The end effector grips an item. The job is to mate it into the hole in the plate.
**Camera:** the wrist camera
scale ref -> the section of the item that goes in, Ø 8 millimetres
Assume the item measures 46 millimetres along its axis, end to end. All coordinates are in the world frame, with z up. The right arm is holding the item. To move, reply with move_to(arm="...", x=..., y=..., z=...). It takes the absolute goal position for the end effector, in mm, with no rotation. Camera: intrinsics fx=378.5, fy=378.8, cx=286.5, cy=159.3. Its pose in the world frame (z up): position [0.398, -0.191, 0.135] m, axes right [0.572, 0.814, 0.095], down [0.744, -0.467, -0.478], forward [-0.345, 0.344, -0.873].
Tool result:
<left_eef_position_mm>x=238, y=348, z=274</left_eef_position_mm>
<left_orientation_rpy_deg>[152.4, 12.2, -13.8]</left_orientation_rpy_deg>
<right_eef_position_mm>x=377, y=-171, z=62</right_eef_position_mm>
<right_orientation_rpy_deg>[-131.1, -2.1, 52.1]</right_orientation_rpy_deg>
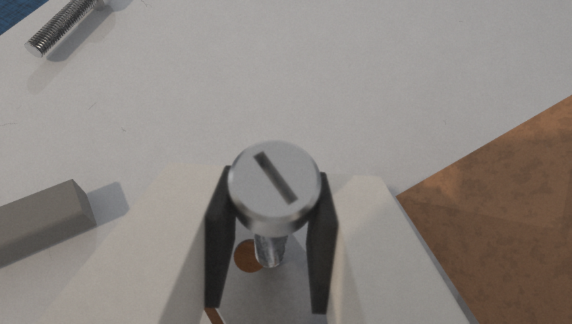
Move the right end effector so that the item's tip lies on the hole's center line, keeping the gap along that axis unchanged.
move_to(arm="right", x=374, y=-175, z=62)
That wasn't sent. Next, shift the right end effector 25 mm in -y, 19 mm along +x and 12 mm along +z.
move_to(arm="right", x=396, y=-196, z=74)
